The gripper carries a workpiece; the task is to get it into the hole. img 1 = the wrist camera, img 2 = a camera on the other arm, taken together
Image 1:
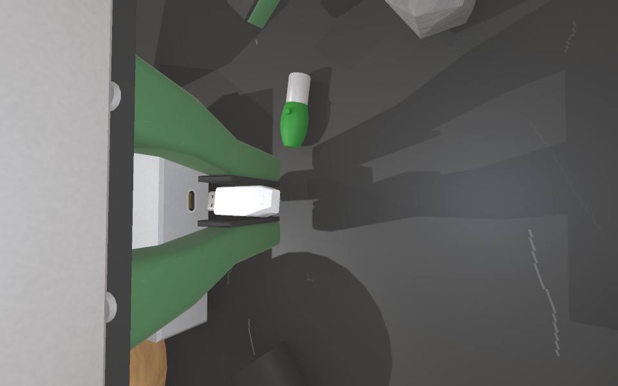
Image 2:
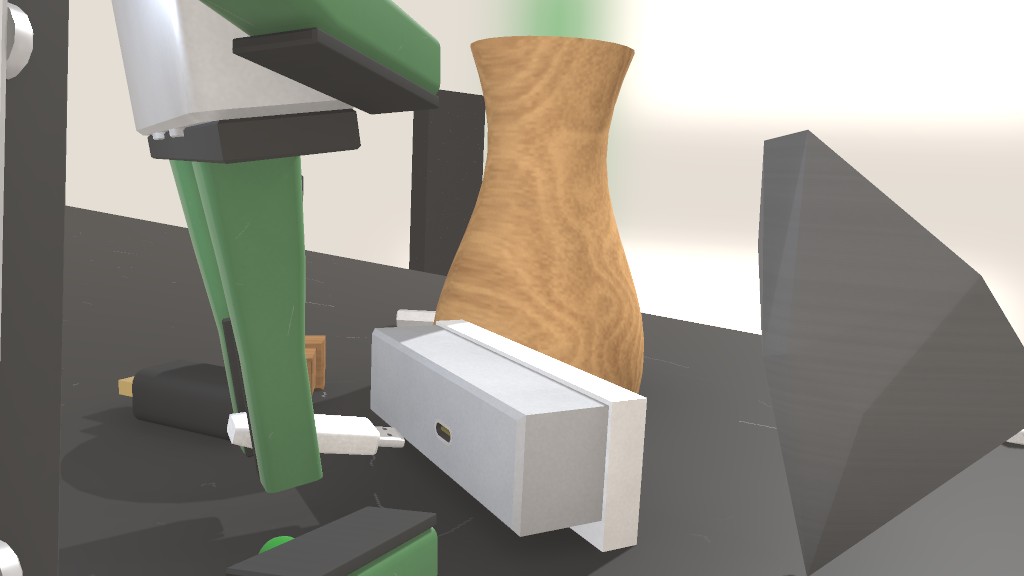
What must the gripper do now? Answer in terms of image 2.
Tilt the workpiece's rear end 9° down in the image and 3° farther from the camera, pivoting on its tip. Turn it 5° counterclockwise, as seen from its rear end. Then guide it straight in.

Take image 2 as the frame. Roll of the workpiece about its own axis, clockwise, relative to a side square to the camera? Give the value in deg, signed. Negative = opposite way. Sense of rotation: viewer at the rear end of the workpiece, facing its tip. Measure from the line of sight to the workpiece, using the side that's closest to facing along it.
22

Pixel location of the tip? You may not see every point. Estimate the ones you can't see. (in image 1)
(210, 201)

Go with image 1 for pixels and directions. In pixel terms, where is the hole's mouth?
(191, 200)

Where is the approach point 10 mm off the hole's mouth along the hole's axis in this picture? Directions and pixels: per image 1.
(207, 200)

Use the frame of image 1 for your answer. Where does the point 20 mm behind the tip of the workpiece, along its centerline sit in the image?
(240, 201)

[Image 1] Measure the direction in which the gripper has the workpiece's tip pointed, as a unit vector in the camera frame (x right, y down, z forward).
[-0.77, 0.01, 0.63]

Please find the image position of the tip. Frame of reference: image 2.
(399, 437)

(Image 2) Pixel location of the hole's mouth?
(443, 432)

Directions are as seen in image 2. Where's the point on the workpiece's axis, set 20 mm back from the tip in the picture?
(317, 433)

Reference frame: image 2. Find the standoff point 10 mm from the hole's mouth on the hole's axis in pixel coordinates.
(405, 436)

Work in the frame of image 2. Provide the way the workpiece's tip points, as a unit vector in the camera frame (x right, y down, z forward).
[0.86, 0.14, 0.49]

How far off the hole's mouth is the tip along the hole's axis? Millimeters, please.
11 mm

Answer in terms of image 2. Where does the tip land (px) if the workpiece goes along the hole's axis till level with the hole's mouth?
(443, 432)

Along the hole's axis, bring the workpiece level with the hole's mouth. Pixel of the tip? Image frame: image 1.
(191, 201)
